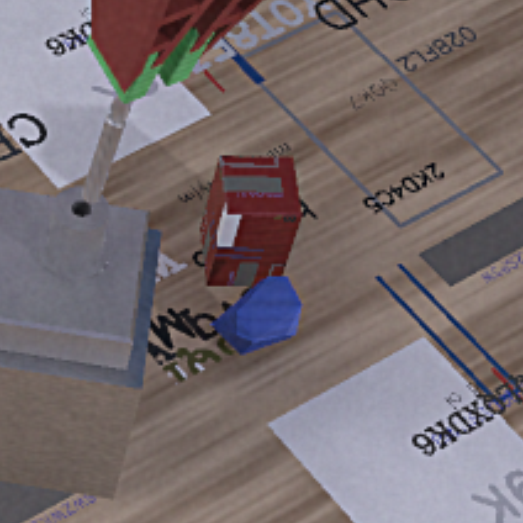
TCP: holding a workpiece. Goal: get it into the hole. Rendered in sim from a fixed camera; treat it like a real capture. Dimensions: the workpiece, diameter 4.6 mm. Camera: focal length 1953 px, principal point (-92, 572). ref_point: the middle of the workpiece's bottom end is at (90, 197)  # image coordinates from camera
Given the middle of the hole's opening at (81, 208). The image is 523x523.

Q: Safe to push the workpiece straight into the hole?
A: Not yet. Tilt the workpiece's top 6 degrees left and 5 degrees to the near side, pivoting on its bottom. Move the workpiece 0.15 cm left and 0.11 cm to the near side. Then push it straight in.

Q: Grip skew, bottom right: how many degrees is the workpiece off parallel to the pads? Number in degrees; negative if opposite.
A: -7
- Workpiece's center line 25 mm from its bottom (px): (116, 118)
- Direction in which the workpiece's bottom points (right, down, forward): [-0.16, 0.55, 0.82]
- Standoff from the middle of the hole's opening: 0.30 cm
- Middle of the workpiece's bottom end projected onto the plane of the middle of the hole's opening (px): (88, 206)
